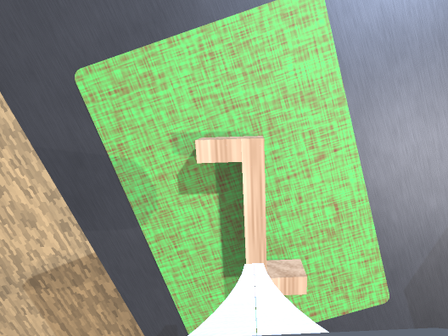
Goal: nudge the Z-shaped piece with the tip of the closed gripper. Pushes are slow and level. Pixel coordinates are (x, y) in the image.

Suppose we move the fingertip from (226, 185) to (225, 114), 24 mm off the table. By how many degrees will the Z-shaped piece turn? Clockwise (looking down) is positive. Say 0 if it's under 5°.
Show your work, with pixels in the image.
In the image, it goes mostly up.
The center of mass is at (254, 216). Projected to the push's height, it's at (255, 220).
The push's line passes left of the center of mass.
Pushing up, left of the center of mass, turns it clockwise.
Answer: 7
